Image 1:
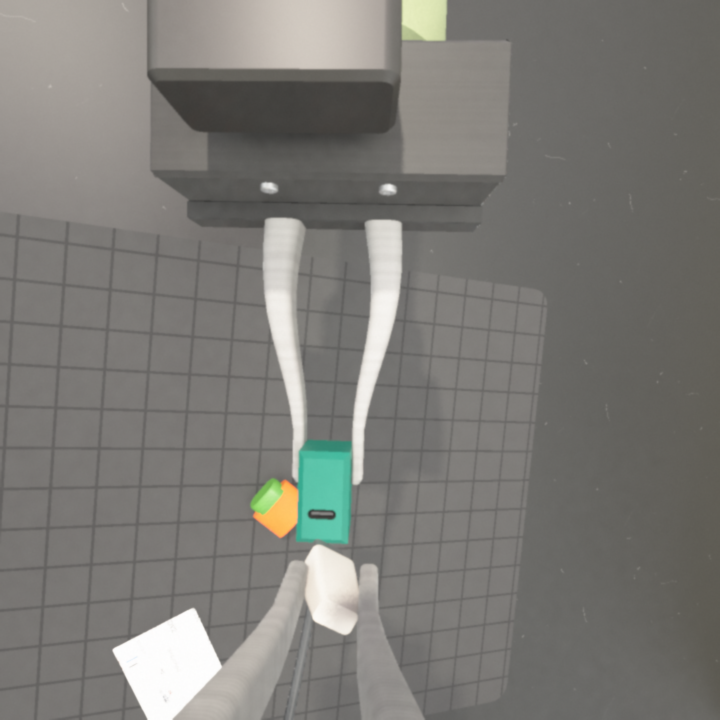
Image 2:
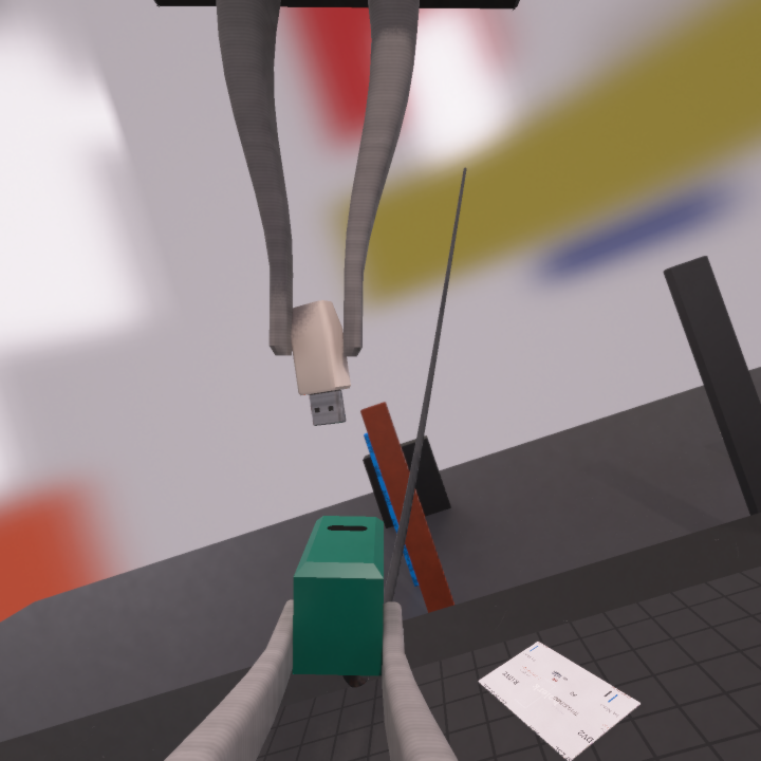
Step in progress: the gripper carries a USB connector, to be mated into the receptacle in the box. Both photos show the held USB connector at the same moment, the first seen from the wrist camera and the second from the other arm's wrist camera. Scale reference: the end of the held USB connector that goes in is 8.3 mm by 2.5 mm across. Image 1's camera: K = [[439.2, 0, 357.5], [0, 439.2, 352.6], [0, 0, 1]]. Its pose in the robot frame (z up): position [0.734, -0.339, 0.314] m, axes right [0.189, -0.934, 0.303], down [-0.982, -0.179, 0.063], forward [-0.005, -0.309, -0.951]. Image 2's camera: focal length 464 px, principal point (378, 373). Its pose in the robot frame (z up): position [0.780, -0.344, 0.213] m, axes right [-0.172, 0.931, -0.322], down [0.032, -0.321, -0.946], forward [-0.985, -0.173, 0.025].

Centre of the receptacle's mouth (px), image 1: (321, 514)
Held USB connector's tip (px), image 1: (327, 548)
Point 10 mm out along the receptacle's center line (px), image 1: (317, 527)
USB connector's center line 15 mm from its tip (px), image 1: (331, 583)
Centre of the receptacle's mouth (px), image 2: (347, 528)
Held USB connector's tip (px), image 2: (329, 423)
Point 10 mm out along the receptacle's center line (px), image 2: (347, 482)
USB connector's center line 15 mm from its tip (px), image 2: (319, 355)
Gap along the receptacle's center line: 22.8 mm
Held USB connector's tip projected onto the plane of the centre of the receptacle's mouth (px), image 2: (328, 527)
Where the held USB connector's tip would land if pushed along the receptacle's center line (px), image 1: (335, 515)
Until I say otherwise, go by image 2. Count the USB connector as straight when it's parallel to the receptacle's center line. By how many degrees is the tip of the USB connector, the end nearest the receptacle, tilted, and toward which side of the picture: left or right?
9° to the right
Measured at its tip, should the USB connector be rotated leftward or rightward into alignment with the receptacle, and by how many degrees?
Leftward, 9°
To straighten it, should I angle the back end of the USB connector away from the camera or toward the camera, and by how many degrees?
Toward the camera, 5 degrees
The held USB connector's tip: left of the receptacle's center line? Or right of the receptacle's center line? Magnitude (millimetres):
4.1 mm left
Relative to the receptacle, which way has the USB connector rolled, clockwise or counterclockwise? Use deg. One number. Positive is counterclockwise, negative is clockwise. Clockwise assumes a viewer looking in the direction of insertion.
-29
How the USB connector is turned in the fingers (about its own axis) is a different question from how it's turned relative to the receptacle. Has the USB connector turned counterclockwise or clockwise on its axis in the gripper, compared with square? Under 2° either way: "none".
Clockwise
